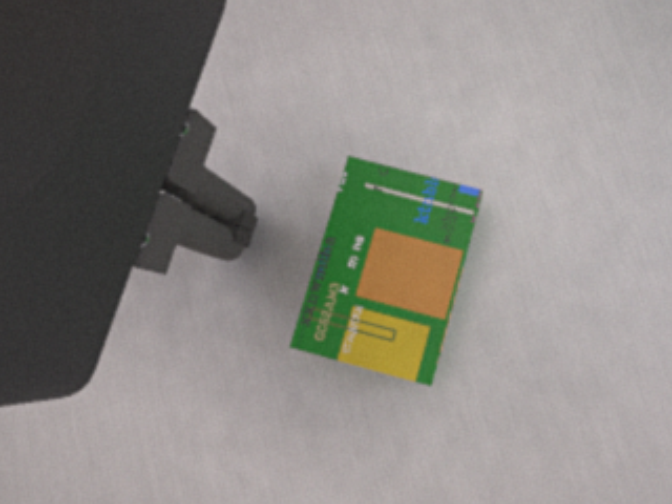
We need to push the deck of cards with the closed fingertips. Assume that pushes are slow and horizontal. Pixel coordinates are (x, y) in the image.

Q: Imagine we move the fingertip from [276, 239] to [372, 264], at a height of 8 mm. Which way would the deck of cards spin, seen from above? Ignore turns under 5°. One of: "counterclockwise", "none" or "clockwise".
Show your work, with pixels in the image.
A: In the image, it goes mostly right.
The center of mass is at [390, 269].
The push's line passes through the center of mass.
Pushing right, through the center of mass, slides it with almost no turn.
Answer: none
